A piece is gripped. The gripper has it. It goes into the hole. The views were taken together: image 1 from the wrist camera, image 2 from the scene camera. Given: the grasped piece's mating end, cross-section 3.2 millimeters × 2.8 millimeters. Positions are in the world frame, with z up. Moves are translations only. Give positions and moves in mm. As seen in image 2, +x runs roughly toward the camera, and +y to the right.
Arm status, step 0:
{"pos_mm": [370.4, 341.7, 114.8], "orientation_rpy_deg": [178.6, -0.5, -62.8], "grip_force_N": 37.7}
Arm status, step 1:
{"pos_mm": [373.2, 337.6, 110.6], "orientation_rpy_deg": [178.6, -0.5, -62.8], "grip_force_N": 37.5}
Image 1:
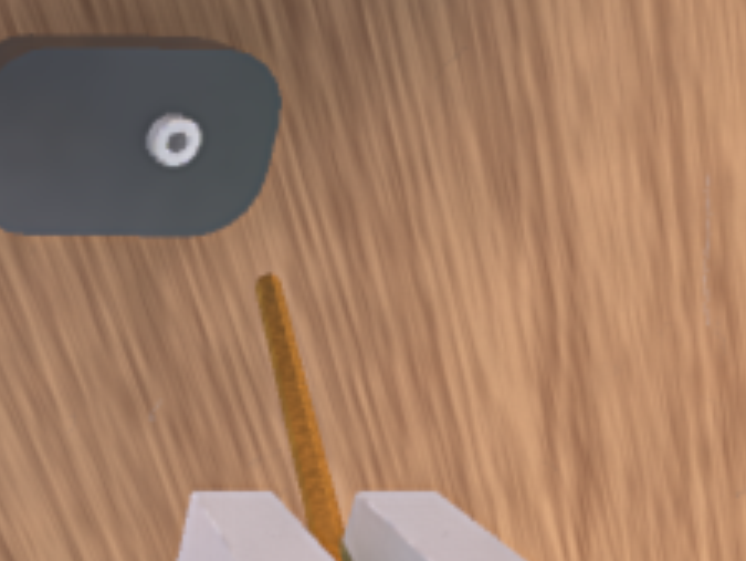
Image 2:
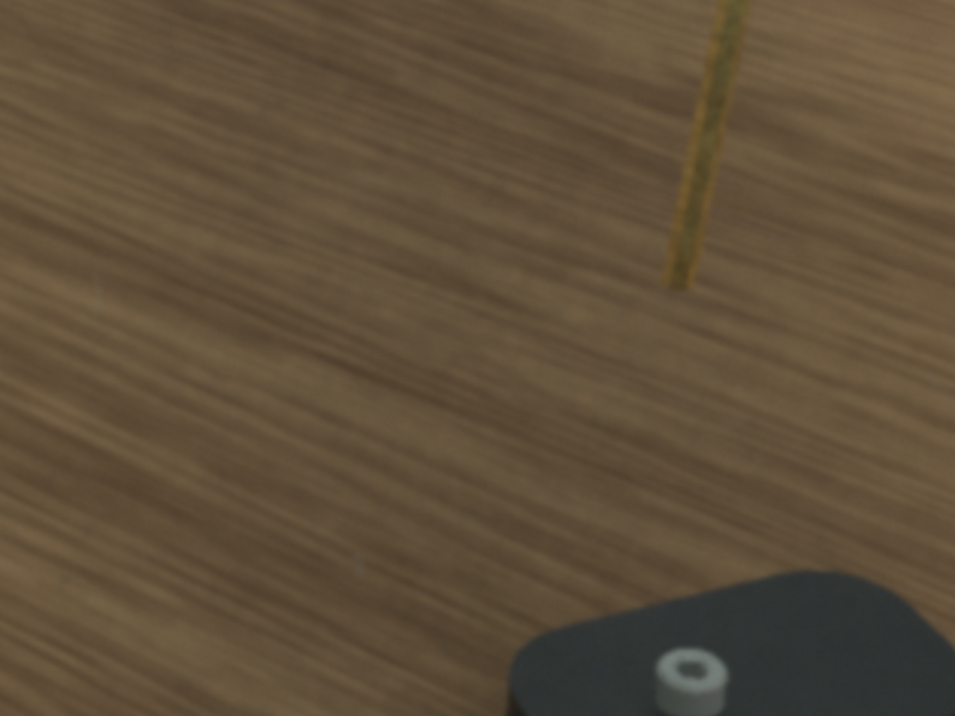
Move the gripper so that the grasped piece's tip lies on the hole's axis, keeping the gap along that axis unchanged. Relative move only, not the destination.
[8.4, 4.7, 0.0]
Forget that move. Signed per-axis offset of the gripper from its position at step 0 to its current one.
[2.8, -4.1, -4.2]
